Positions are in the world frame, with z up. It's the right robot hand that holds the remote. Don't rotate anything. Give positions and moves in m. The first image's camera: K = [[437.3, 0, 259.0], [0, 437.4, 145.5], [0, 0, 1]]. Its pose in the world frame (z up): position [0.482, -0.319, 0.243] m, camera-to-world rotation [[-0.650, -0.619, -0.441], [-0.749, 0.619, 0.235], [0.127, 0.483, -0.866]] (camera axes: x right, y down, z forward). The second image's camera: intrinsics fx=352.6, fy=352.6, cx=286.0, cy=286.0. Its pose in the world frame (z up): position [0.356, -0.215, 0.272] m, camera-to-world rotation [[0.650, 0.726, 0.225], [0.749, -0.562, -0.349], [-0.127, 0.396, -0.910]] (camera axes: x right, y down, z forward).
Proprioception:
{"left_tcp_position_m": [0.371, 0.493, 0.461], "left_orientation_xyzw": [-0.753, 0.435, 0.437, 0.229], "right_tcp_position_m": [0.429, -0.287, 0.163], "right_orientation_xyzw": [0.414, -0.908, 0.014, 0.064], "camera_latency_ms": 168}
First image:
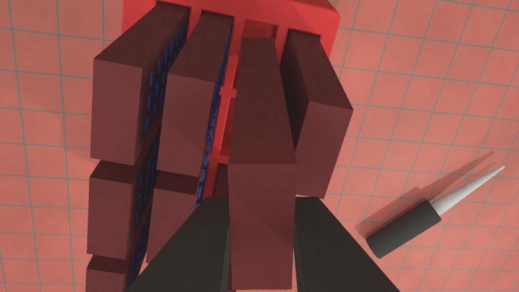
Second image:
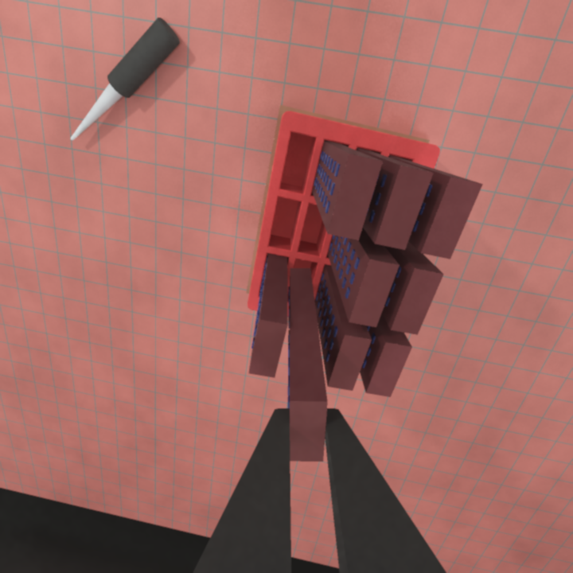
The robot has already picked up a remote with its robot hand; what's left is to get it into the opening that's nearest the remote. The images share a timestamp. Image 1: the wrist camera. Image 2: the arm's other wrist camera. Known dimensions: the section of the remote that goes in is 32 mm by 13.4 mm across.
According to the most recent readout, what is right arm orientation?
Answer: [0.414, -0.908, 0.014, 0.064]

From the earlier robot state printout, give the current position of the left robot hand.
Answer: [0.371, 0.493, 0.461]

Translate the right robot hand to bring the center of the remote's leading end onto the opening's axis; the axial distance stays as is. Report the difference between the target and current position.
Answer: [0.003, 0.000, 0.000]
